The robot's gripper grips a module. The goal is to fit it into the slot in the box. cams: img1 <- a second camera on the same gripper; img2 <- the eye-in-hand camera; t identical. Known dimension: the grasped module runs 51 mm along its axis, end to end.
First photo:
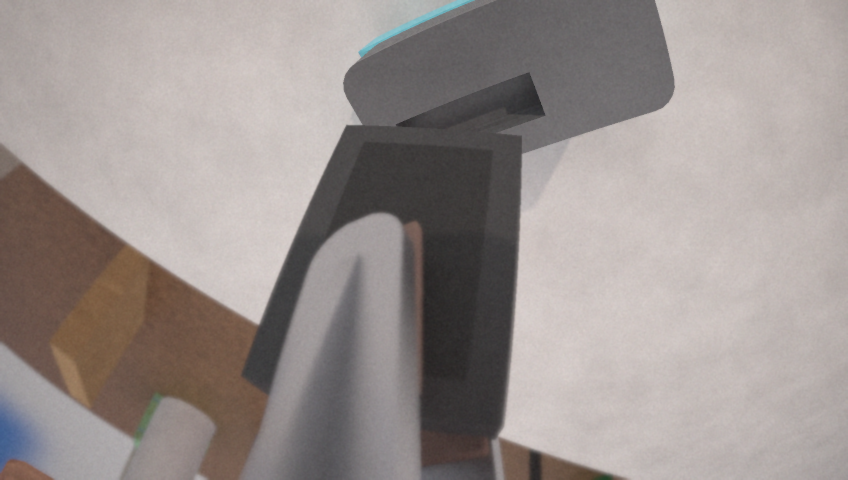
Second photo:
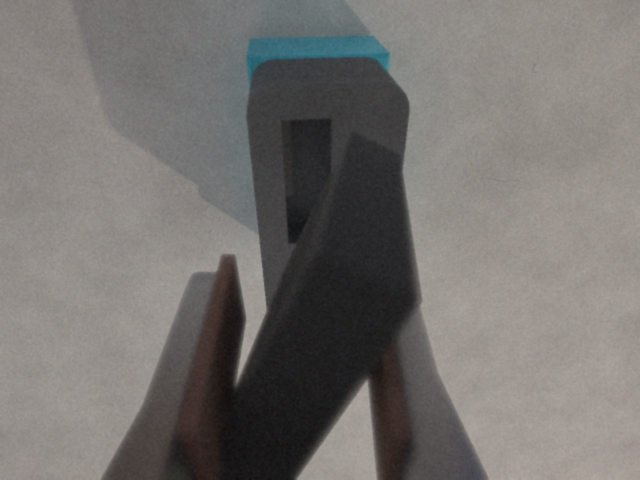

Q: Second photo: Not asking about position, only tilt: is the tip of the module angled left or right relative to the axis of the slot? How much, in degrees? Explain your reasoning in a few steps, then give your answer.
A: Tip at [337, 215]
50 mm back along its center line: [295, 391]
If it were straight, that would be at [390, 443]
The difference has a component of 82.5 px left
At about 8.94 px/mm, that's 82.5 / 8.94 = 9.2 mm
Its back end leans asin(9.2 / 50) = 11° that way, so its tip points right
Final answer: 11° right
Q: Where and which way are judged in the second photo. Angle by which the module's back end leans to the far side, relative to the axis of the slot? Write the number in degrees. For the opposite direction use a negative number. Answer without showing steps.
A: -12
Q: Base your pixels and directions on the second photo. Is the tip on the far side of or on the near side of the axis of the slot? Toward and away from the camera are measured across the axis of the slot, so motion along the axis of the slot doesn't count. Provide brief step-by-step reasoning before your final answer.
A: The second photo: tip at [337, 215], slot at [307, 186]
The first photo: tip at [432, 148], slot at [469, 118]
Let g be the gap along the axis, d the offset away from the second photo's camera, and s the offset to the right in the second photo
s ≈ 5.6 mm
In the second photo it looks 6.7 mm out along the axis: 0.48 g + 0.88 d - 0.05 s = 6.7
In the first photo it looks 6.4 mm out along the axis: 0.36 g - 0.54 d - 0.76 s = 6.4
Solving: g = 22.8 mm, d = -4.5 mm
Final answer: near side
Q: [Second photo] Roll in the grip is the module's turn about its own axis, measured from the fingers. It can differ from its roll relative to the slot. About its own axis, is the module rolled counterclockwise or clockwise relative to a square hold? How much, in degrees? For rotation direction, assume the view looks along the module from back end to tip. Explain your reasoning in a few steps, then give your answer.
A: Across its tip, its midline runs from [315, 204] to [359, 225]
Square in the fingers, that would run from [313, 213] to [362, 216]
So it's rolled about 25° clockwise
Final answer: 25° clockwise
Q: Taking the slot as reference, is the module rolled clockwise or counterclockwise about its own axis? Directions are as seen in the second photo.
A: clockwise
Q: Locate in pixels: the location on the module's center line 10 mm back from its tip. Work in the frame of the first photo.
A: [423, 184]
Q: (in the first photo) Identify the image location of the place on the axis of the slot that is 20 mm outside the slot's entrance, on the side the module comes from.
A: [467, 154]
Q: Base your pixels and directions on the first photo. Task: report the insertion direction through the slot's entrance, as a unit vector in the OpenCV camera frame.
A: [0.12, -0.62, 0.78]
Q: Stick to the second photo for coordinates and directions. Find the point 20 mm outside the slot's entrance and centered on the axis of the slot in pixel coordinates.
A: [314, 229]
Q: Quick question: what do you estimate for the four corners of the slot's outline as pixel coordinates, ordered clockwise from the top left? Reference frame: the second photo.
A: [280, 120], [331, 118], [330, 241], [288, 243]
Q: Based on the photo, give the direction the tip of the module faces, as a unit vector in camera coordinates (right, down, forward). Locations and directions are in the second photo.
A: [0.13, -0.43, 0.89]
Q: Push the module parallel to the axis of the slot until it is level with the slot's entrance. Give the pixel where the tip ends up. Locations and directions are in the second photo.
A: [326, 167]
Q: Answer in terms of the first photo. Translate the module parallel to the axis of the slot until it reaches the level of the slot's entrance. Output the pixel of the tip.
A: [442, 109]
